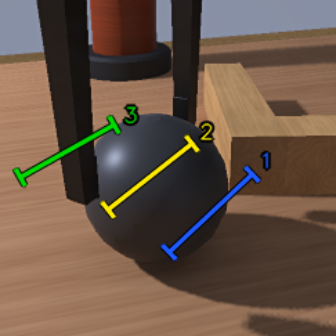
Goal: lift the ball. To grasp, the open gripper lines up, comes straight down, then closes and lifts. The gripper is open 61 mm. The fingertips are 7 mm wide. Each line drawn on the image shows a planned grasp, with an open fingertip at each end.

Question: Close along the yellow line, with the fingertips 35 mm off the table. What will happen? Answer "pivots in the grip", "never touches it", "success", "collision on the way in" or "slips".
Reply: success
